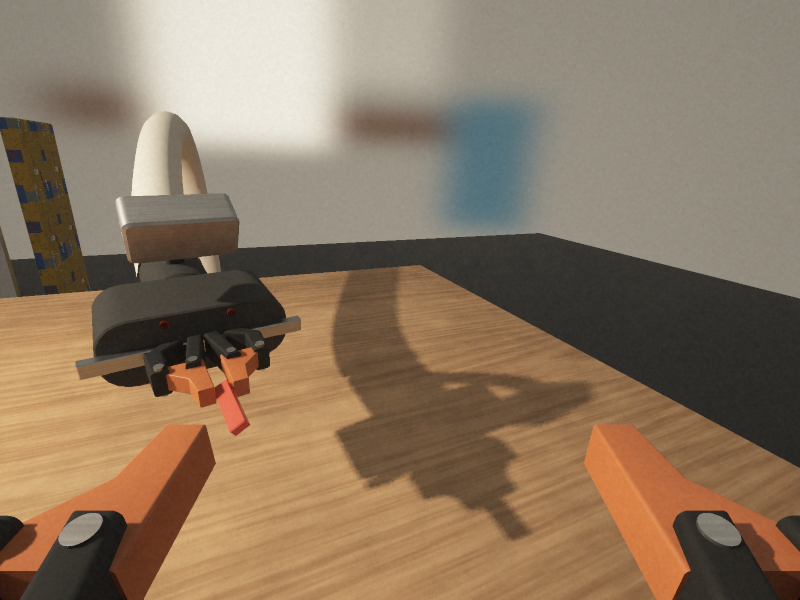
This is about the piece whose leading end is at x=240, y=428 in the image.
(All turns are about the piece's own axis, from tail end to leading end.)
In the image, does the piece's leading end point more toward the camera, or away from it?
toward
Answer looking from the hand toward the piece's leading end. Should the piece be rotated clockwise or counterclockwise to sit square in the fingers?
counterclockwise
